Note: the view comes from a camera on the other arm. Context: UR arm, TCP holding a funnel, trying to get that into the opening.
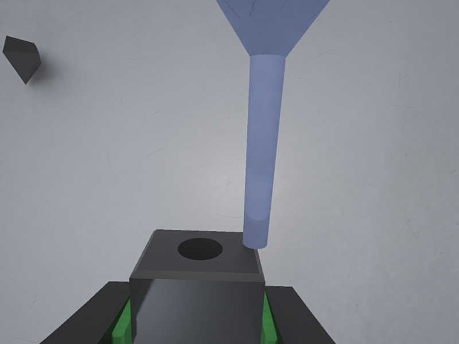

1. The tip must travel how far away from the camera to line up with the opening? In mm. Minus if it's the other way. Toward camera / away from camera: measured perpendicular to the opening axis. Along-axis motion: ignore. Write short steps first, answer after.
Tip at (254, 243), opening at (200, 248)
Gap along the axis ≈ 0.1 mm
Pushed straight in, it lands at (254, 243)
Its miss has a component of 7.5 px farther from the camera
Scale that way ≈ 1.99 px/mm
Offset = 7.5 / 1.99 = 3.8 mm
=> -3.8
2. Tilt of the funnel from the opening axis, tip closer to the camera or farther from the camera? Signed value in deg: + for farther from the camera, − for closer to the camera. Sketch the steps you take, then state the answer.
If it were straight, the funnel would be seen about 63° from end-on
It's seen about 63° from end-on
Its tail end leans 63 - 63 = 0°
=> 0
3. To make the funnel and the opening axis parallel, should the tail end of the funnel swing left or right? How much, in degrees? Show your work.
Tip at (254, 243)
50 mm back along its center line: (270, 23)
If it were straight, that would be at (270, 23)
The difference has a component of 0.0 px right
At about 4.83 px/mm, that's 0.0 / 4.83 = 0.0 mm
Its tail end leans asin(0.0 / 50) = 0° that way
=> 0°
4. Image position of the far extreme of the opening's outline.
(202, 237)
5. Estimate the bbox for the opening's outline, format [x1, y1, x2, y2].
[177, 237, 222, 260]
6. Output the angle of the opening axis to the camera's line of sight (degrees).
61
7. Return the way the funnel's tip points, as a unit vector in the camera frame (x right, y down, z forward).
[-0.04, 0.97, 0.23]
